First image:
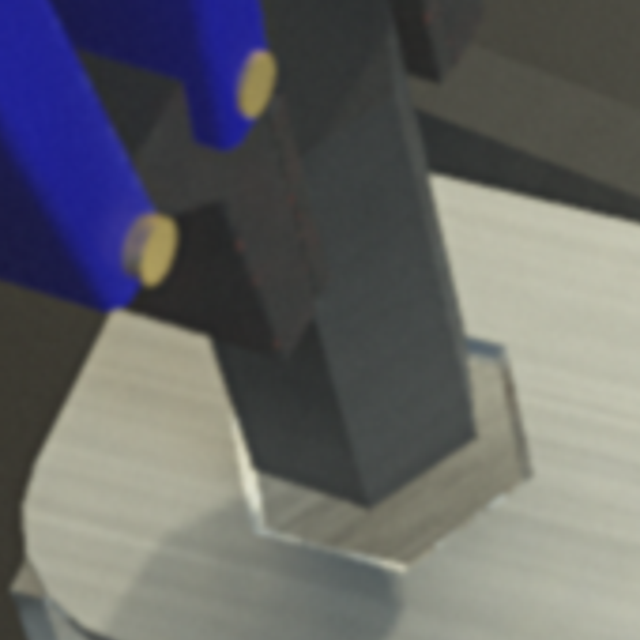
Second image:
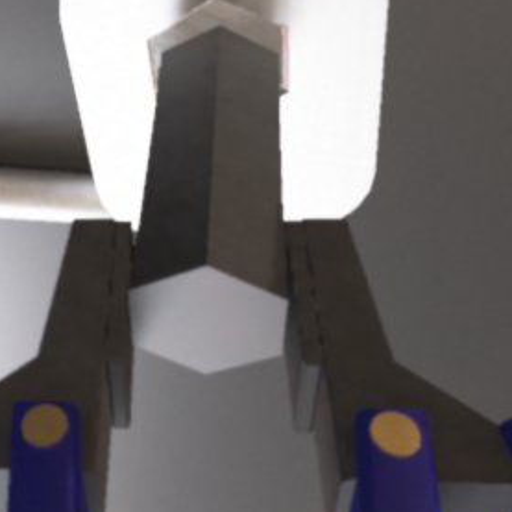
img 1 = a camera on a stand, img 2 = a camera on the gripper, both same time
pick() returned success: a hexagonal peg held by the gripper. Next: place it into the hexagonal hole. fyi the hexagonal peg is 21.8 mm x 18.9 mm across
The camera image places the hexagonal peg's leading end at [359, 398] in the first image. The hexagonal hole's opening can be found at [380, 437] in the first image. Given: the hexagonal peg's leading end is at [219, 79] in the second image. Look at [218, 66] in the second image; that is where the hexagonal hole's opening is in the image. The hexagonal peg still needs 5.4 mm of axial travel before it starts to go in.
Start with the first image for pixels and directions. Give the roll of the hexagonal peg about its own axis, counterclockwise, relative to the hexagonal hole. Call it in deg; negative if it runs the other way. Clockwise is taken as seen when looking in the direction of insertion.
-4.4
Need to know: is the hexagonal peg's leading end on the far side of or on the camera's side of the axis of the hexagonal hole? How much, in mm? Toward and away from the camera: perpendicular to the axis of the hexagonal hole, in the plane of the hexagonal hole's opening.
1 mm to the far side
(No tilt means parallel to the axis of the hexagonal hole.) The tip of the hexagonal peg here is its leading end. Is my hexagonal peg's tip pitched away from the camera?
Yes.
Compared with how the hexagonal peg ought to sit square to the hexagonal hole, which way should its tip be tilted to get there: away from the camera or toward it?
Toward it
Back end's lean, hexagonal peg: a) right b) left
b
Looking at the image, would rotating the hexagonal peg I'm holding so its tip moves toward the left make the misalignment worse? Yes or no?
No
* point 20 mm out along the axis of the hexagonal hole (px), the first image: [350, 297]
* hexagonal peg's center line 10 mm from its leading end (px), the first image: [341, 335]
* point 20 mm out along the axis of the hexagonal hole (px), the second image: [223, 142]
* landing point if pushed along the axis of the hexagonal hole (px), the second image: [217, 61]
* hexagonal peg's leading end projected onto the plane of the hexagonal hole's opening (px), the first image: [367, 434]
